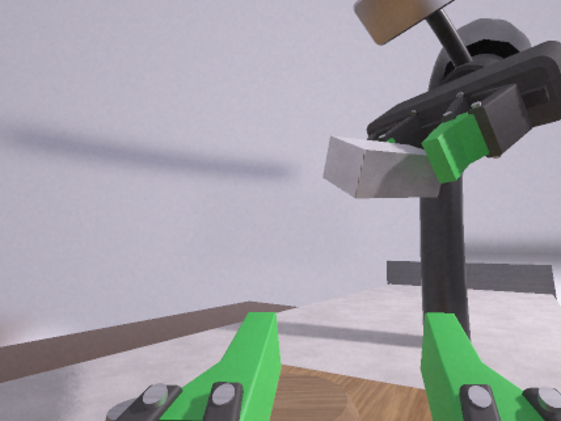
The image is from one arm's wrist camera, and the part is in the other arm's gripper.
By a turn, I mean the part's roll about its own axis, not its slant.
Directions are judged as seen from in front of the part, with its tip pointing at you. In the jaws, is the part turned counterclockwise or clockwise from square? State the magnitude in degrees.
28° clockwise
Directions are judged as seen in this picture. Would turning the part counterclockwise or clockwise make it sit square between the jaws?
Counterclockwise
